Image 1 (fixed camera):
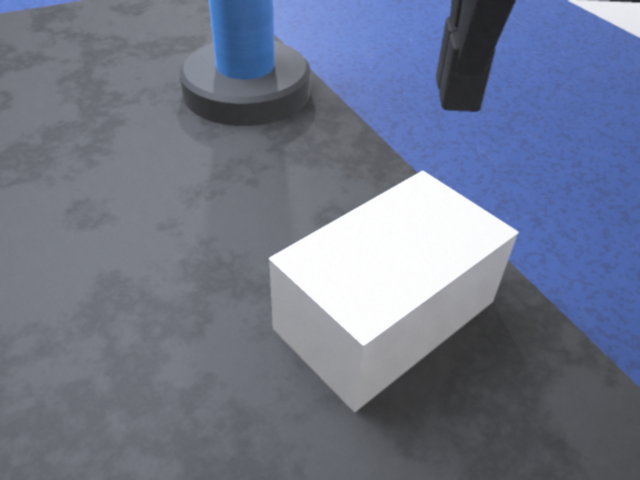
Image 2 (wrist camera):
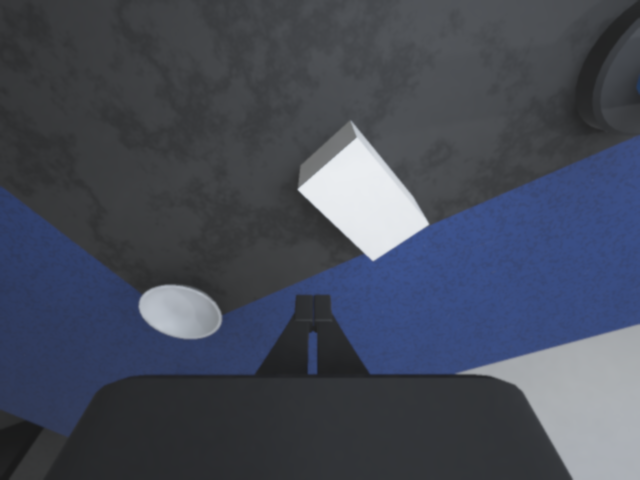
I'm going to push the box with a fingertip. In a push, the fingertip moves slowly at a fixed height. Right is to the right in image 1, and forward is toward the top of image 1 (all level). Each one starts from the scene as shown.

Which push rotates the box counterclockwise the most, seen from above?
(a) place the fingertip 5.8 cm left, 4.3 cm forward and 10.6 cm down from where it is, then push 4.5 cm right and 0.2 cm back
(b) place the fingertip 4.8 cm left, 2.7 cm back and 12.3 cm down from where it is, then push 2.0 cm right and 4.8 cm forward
(a)
